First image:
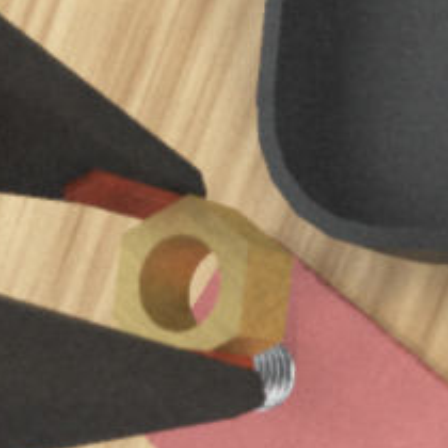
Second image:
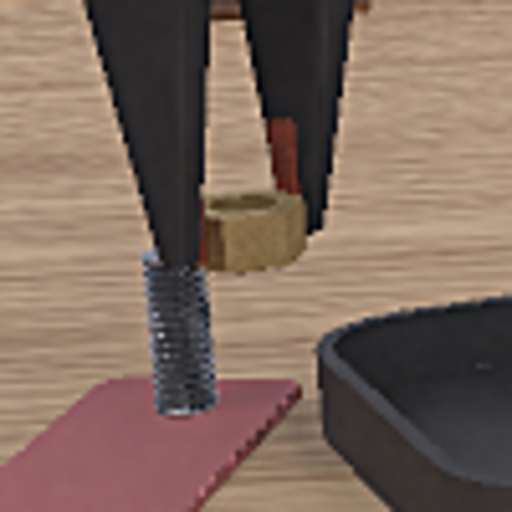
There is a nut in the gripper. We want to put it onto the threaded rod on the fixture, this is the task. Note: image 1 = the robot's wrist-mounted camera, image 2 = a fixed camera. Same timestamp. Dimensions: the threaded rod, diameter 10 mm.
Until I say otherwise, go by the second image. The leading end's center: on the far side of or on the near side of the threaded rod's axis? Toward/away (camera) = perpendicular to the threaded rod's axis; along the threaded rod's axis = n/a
near side
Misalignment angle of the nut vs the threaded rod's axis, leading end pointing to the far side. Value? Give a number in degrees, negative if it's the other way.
0.0
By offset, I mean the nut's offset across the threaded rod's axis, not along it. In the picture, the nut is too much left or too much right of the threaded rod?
Too much right
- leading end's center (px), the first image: (228,293)
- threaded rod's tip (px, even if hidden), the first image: (141,361)
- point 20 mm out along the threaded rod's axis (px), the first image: (4,348)
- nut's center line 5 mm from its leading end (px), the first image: (199,287)
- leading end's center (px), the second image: (246,258)
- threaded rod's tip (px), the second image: (173,252)
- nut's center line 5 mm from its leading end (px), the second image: (243,226)
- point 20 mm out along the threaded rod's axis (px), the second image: (161,122)
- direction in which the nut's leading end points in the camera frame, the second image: [0.03, 0.96, 0.27]
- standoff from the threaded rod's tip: 0.4 mm
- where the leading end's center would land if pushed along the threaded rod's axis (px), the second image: (246,261)
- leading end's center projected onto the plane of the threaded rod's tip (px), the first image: (230,293)
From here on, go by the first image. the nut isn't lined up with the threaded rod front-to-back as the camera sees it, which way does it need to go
back, away from the camera
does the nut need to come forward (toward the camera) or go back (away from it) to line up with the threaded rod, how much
back, 10.7 mm
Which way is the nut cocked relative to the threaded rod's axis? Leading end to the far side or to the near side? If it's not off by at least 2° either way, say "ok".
ok
